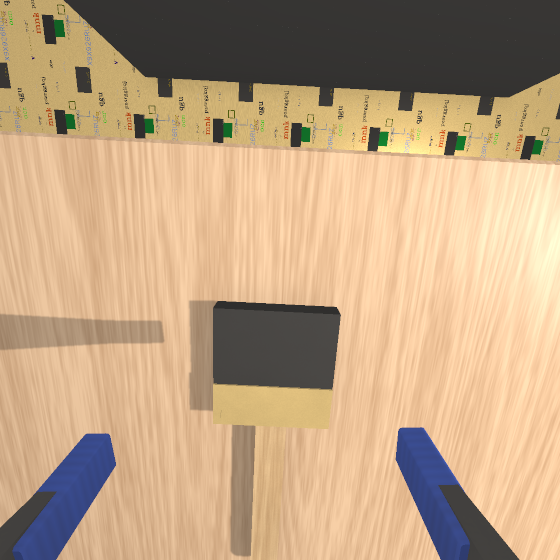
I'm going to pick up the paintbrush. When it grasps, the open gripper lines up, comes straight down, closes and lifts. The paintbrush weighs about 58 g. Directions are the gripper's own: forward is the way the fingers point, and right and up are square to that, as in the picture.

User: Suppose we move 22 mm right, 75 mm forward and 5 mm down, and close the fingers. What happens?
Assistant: A finger hits the paintbrush on the way in.
